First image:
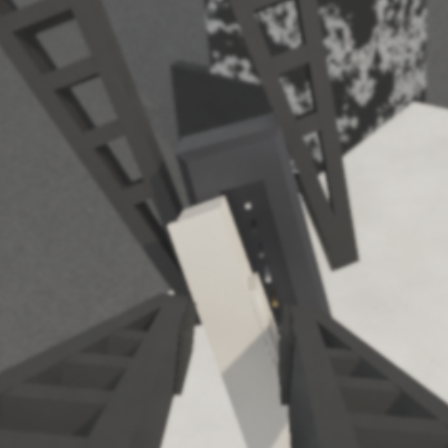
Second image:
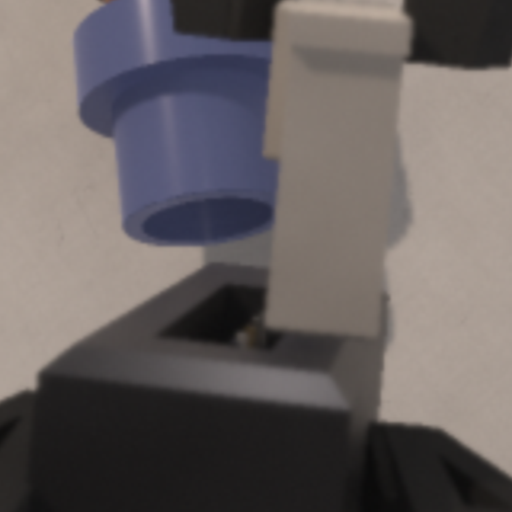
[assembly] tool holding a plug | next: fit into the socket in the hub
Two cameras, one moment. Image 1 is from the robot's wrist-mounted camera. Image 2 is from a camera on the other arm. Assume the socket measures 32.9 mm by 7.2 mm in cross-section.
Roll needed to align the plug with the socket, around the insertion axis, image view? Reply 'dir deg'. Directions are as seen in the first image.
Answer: cw 4
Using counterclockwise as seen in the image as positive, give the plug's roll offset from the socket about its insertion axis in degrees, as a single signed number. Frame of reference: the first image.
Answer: 4
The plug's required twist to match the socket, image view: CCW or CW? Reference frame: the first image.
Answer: CW
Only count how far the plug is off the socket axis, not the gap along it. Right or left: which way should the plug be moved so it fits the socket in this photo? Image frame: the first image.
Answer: right
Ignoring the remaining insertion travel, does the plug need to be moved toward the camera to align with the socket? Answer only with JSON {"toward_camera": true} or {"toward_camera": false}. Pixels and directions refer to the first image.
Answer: {"toward_camera": true}
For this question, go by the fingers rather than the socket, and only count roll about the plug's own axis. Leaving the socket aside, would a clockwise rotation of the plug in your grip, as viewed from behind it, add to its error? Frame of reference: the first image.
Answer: No
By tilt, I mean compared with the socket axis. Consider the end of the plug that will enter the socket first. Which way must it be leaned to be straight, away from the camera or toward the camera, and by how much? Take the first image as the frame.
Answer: Toward the camera, 5°
